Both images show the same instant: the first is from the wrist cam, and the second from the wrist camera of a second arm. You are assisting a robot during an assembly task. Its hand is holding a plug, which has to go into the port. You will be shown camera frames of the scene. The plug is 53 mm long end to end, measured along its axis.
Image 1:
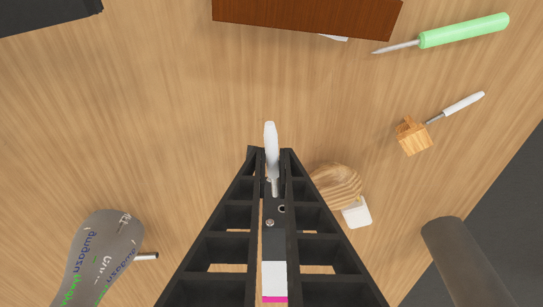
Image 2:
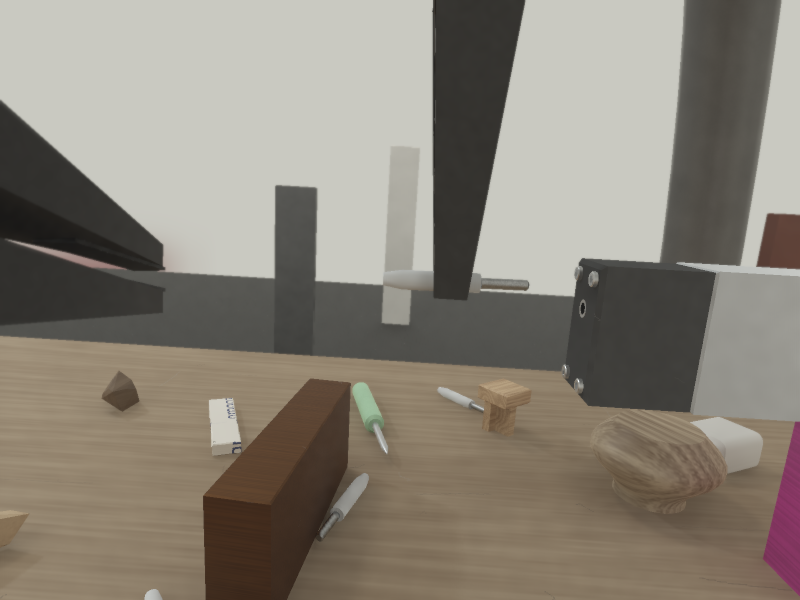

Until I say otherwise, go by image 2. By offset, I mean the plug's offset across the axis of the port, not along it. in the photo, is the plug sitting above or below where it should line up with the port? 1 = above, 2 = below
1

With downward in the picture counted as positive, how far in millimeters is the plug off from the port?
-7.3 mm

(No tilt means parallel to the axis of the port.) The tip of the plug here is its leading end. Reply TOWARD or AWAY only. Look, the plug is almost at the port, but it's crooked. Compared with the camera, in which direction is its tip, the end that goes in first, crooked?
AWAY

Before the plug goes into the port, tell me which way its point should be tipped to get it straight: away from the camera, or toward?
Toward

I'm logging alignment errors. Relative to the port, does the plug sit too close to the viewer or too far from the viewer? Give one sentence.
It sits too close to the viewer.
